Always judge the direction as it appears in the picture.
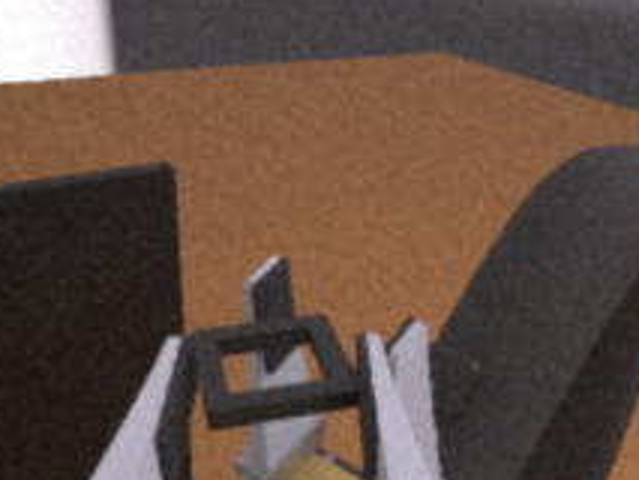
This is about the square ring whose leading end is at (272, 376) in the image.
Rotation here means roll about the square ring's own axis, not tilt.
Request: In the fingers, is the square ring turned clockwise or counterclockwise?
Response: Counterclockwise
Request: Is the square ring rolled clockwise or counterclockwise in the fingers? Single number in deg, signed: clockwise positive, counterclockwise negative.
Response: -13
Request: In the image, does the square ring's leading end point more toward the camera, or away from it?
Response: Away
